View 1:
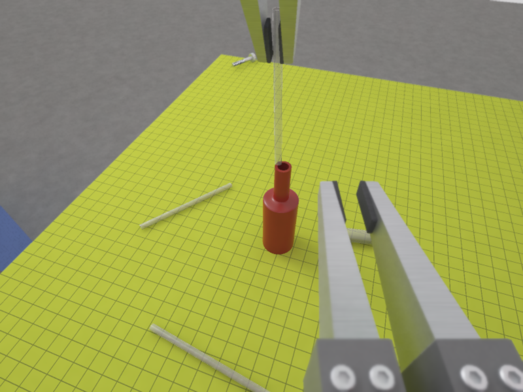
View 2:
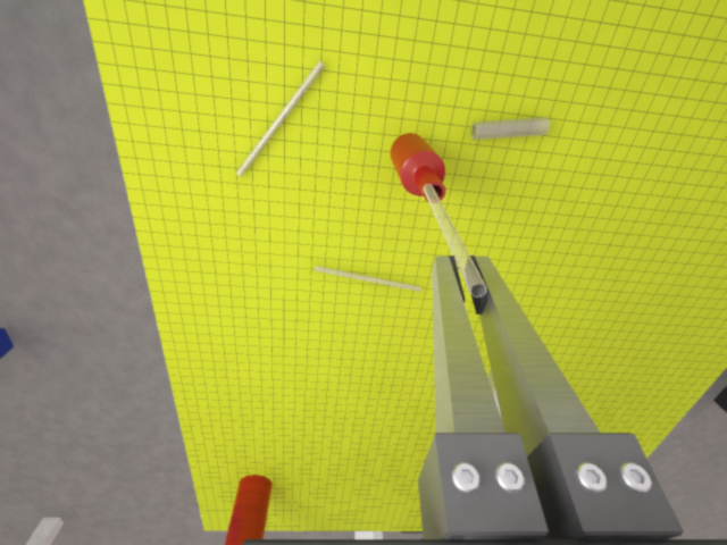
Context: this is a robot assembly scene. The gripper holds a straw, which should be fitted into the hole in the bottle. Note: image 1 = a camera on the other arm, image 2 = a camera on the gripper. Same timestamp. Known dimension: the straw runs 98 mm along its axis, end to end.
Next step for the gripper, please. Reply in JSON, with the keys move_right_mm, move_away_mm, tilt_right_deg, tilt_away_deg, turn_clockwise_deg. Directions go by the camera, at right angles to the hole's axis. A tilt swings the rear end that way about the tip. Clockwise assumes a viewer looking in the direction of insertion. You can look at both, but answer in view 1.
{"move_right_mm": 3.6, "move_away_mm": -3.1, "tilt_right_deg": 3, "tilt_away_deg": -1, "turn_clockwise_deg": 0}
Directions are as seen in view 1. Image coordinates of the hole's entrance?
(283, 166)
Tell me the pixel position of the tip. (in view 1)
(278, 163)
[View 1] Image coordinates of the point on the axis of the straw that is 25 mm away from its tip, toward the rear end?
(278, 133)
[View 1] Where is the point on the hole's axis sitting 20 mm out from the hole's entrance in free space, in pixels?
(284, 143)
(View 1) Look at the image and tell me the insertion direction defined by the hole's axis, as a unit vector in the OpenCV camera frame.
[0.00, 0.68, 0.73]
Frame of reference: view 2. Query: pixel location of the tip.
(427, 188)
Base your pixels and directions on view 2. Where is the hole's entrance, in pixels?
(434, 192)
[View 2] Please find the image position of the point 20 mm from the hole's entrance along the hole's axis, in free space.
(443, 206)
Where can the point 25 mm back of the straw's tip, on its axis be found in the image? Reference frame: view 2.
(436, 204)
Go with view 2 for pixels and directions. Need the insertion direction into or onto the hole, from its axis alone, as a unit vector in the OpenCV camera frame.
[-0.05, -0.52, 0.85]
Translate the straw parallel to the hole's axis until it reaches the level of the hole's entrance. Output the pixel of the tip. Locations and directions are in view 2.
(427, 188)
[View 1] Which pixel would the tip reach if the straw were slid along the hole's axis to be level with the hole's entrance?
(278, 163)
